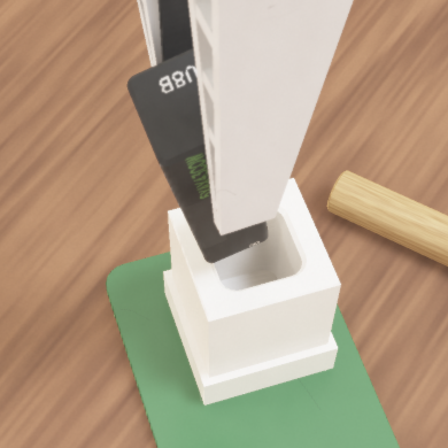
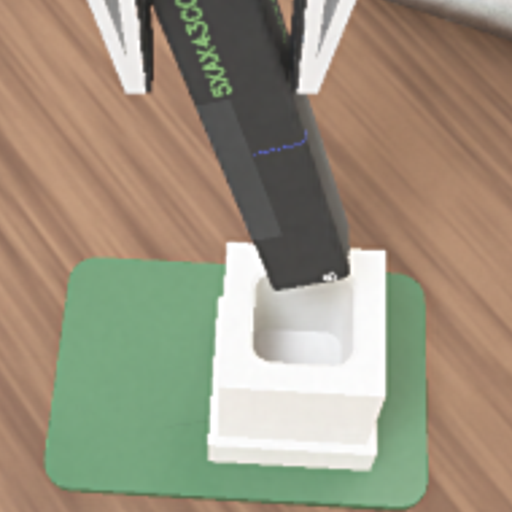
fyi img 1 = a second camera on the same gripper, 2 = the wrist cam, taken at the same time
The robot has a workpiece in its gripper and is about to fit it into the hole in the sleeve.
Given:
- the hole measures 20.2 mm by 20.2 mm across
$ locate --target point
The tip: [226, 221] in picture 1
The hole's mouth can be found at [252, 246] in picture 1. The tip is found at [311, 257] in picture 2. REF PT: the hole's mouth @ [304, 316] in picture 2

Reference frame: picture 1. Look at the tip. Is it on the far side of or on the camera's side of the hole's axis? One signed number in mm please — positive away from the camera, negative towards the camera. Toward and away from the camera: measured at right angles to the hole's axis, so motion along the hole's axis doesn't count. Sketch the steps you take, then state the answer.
Picture 1: tip at [226, 221], hole at [252, 246]
Picture 2: tip at [311, 257], hole at [304, 316]
Let g be the gap along the axis, d the offset away from picture 1's camera, and s the offset to the right in picture 1
s ≈ -6.3 mm
In picture 1 it looks 5.1 mm out along the axis: 0.58 g + 0.82 d + 0.02 s = 5.1
In picture 2 it looks -0.4 mm across the axis (right is positive): 0.97 d - 0.24 s = -0.4
Solving: g = 11.8 mm, d = -2.0 mm
Answer: -2.0

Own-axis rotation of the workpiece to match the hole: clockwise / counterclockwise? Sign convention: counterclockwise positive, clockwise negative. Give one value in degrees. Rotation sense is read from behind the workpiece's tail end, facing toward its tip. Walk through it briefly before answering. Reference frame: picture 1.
Across its tip, its midline runs from [197, 234] to [254, 209]
Matched to the hole, that would run from [197, 232] to [255, 211]
So it's rolled about 4° counterclockwise
Answer: -4

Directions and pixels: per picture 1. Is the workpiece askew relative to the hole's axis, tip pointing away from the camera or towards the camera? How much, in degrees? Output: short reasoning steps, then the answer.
If it were straight, the workpiece would be seen about 37° from end-on
It's seen about 16° from end-on
Its tail end leans 37 - 16 = 21° towards the camera, so its tip points away from the camera
Answer: away, 21°

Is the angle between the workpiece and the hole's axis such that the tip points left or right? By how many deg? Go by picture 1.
right, 5°

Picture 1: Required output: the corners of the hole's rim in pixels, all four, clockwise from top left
[199, 223], [278, 202], [307, 269], [225, 292]

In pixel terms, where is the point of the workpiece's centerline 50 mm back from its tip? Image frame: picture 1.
[201, 145]

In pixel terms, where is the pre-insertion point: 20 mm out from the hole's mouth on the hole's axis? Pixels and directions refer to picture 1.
[255, 192]

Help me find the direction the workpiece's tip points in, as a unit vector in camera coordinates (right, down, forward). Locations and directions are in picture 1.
[0.09, 0.03, 0.99]

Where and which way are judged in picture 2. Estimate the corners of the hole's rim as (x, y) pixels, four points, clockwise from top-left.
[256, 269], [355, 274], [354, 365], [251, 359]

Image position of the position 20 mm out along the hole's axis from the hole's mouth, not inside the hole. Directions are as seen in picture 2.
[312, 266]

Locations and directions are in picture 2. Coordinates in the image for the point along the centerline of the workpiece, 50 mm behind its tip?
[233, 45]

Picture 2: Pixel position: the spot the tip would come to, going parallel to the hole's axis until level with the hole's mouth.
[306, 287]

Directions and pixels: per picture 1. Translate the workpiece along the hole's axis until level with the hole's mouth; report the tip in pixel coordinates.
[225, 252]
